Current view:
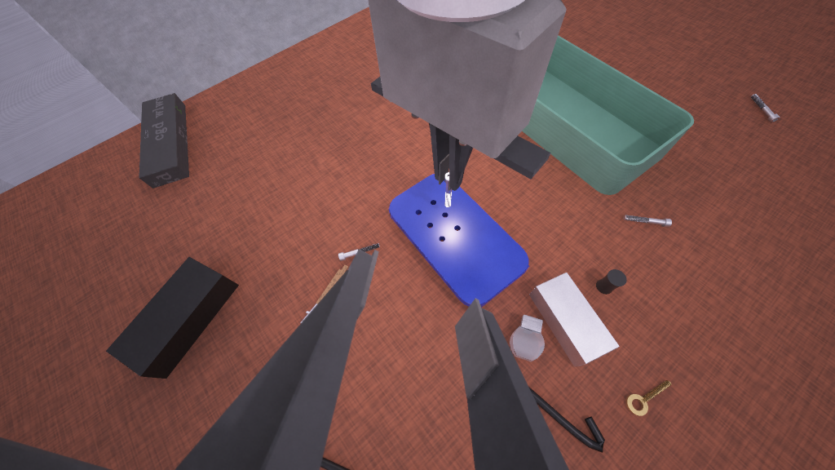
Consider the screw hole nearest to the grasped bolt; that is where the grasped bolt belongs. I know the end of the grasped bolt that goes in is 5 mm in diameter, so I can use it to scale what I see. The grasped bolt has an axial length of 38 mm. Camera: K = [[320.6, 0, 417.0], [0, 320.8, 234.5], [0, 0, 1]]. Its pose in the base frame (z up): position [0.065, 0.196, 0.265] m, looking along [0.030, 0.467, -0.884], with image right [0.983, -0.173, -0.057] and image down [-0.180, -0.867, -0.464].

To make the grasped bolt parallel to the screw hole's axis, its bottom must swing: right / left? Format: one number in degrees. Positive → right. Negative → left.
+1
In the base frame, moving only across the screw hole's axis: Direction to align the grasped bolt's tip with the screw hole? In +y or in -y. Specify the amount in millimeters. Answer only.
+y, 1 mm
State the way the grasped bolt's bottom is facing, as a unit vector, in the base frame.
[-0.01, -0.01, -1.00]
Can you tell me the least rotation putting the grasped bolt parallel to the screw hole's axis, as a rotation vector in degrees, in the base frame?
[1, -1, 0]
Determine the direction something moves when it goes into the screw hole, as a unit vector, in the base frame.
[0.00, 0.00, -1.00]
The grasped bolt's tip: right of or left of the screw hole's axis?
Right
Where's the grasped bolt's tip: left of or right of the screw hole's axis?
Right
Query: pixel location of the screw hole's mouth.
(445, 214)
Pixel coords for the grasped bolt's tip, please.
(447, 205)
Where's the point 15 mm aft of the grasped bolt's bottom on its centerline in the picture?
(448, 194)
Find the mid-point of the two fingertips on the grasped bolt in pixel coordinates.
(448, 183)
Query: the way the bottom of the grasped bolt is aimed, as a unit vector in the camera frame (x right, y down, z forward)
[0.05, 0.48, 0.88]
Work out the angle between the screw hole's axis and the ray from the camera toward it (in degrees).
31°
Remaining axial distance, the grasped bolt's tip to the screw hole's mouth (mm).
17 mm
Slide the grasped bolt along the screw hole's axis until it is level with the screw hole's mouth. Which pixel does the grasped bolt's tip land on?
(447, 215)
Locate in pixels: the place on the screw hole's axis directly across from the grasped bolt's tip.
(445, 204)
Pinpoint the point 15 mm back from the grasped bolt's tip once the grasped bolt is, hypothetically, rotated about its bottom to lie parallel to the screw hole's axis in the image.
(448, 194)
